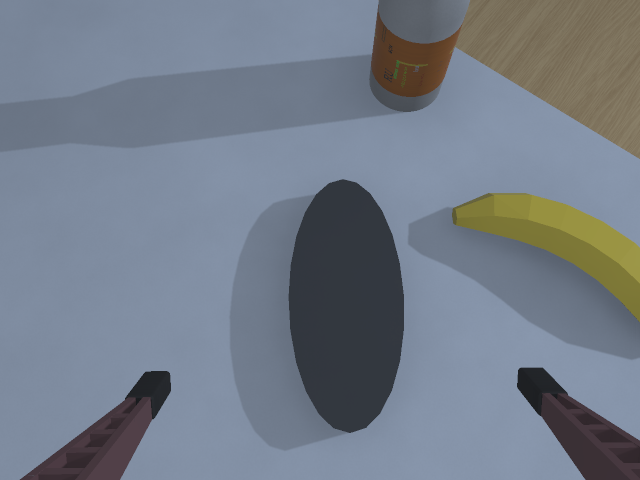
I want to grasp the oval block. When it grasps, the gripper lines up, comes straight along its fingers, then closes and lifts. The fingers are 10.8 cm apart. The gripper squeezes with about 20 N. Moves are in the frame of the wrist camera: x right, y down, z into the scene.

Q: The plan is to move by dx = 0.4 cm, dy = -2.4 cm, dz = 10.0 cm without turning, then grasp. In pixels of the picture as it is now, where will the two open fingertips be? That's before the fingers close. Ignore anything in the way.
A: [233, 281] and [450, 278]

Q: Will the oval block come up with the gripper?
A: Yes

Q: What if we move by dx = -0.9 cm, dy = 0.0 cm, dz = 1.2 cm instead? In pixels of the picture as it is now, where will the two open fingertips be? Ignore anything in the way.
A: [154, 372] and [477, 369]

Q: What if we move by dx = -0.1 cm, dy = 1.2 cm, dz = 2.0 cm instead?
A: [184, 399] and [493, 396]

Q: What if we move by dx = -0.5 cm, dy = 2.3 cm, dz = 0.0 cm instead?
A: [153, 456] and [499, 453]

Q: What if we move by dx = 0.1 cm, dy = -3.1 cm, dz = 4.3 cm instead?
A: [204, 272] and [478, 269]

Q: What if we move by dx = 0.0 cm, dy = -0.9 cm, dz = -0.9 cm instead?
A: [163, 357] and [527, 354]

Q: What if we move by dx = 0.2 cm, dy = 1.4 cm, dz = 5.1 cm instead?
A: [210, 382] and [475, 380]
